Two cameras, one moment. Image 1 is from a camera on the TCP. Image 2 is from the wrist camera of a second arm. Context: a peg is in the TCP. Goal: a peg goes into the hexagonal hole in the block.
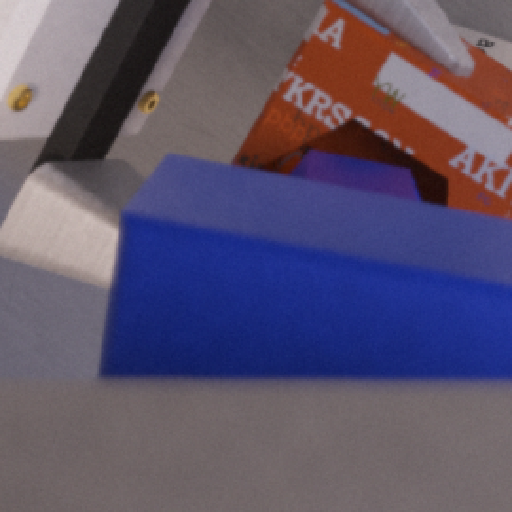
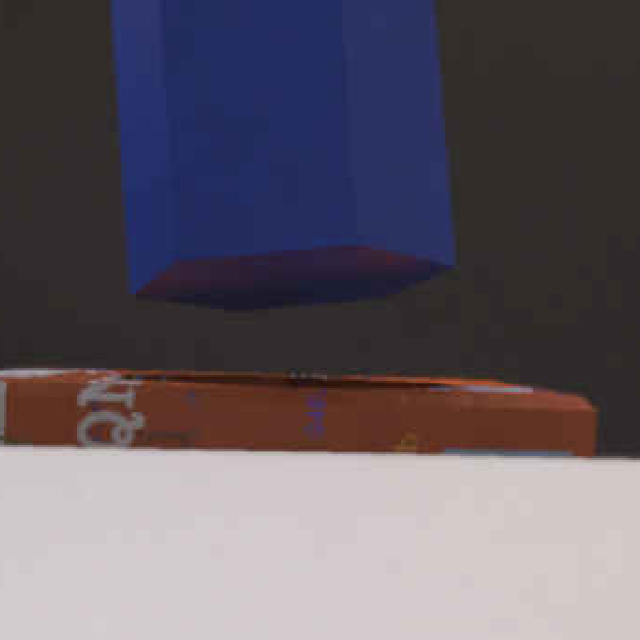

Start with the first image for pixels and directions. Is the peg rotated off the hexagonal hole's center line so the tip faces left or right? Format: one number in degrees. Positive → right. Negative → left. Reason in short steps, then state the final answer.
Tip at (344, 243)
50 mm back along its center line: (343, 334)
If it were straight, that would be at (273, 333)
The difference has a component of 68.7 px right
At about 7.89 px/mm, that's 68.7 / 7.89 = 8.7 mm
Its tail end leans asin(8.7 / 50) = 10° that way, so its tip points left
So: -10
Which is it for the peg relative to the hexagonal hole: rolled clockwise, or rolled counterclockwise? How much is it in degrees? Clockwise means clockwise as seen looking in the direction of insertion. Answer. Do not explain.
Counterclockwise, 20°
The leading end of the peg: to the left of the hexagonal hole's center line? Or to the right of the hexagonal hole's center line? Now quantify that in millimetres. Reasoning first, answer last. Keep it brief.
Tip at (344, 243), hexagonal hole at (351, 228)
Gap along the axis ≈ 9.6 mm
Pushed straight in, it lands at (354, 230)
Its miss has a component of 2.8 px right
Scale that way ≈ 5.89 px/mm
Offset = 2.8 / 5.89 = 0.5 mm
So: Right, 0.5 mm
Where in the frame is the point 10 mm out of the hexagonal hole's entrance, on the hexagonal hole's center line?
(341, 241)
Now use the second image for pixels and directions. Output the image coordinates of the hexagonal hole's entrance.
(288, 380)
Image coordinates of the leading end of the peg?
(291, 281)
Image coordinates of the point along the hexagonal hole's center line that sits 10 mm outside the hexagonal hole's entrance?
(291, 277)
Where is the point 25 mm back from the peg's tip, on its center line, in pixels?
(273, 30)
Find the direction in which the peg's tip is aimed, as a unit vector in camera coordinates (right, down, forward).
[0.08, 0.99, -0.06]
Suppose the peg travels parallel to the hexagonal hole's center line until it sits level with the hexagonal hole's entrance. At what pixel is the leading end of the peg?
(288, 380)
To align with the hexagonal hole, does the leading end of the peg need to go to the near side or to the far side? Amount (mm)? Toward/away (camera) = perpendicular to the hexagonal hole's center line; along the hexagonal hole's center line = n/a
Near side, 0.6 mm
